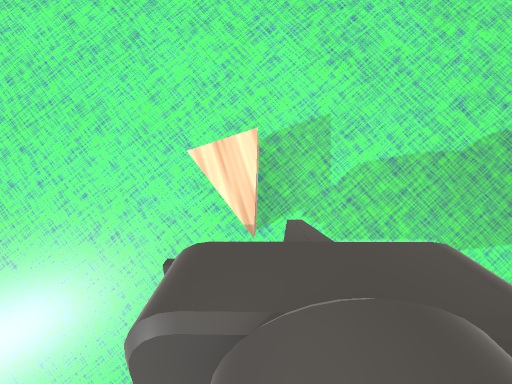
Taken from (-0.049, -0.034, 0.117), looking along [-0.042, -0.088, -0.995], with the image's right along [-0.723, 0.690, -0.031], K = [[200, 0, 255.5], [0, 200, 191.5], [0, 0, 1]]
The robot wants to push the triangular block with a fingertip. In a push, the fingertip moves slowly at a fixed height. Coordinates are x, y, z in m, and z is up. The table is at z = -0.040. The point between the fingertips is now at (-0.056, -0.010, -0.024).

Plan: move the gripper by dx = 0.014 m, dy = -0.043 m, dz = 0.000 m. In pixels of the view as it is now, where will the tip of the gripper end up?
(236, 196)

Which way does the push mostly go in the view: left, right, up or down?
left

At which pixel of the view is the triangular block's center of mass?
(237, 177)

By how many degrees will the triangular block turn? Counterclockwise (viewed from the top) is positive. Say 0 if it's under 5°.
-38

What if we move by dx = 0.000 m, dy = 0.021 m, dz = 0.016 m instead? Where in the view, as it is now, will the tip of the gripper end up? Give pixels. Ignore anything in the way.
(322, 254)

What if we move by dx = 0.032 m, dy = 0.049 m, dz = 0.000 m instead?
(311, 314)

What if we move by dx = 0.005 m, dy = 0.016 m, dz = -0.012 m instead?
(301, 246)
